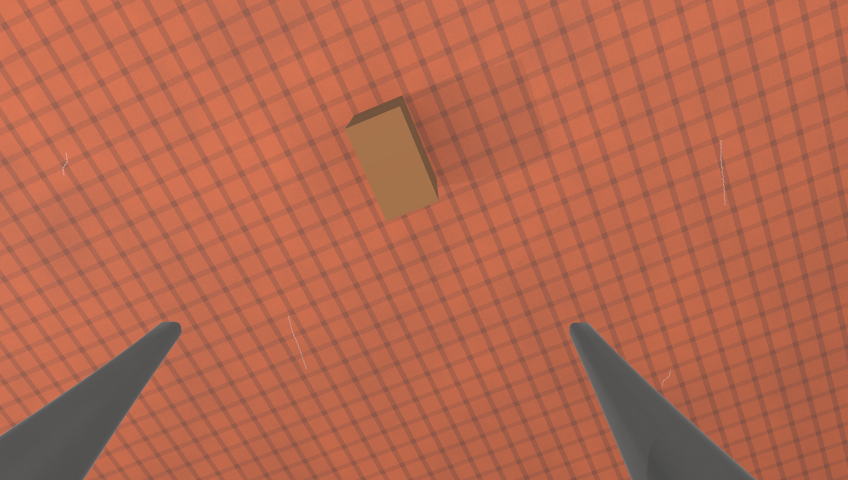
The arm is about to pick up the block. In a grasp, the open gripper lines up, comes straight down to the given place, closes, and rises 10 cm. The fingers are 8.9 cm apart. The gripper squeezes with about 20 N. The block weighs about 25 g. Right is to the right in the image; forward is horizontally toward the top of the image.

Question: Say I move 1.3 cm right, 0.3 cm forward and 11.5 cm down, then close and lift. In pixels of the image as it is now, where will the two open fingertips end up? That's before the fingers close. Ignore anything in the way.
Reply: (317, 184) and (536, 185)

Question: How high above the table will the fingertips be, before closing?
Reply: 1.7 cm

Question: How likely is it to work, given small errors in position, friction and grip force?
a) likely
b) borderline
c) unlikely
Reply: b
